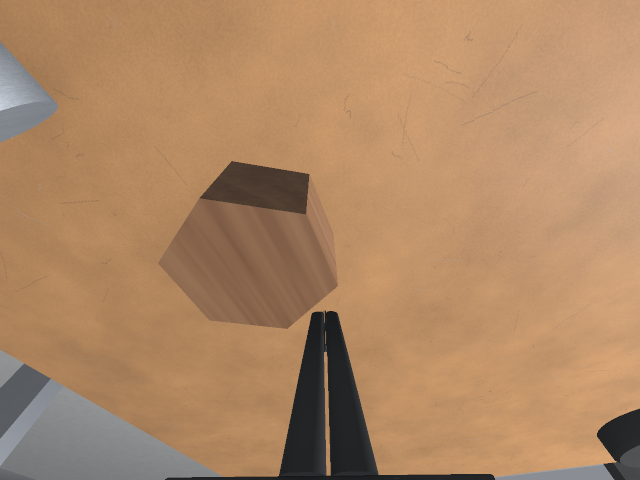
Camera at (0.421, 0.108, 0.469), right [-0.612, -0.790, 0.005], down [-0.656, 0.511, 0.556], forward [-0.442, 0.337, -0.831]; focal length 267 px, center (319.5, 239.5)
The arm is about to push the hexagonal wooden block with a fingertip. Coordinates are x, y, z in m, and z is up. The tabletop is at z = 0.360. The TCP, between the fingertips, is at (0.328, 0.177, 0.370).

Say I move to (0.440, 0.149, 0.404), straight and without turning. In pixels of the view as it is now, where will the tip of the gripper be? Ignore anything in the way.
(125, 116)

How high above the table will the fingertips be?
0.044 m

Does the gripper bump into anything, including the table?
Yes.

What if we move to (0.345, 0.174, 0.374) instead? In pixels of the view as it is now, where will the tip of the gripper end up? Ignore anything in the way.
(308, 300)

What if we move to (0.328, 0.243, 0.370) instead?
(241, 357)
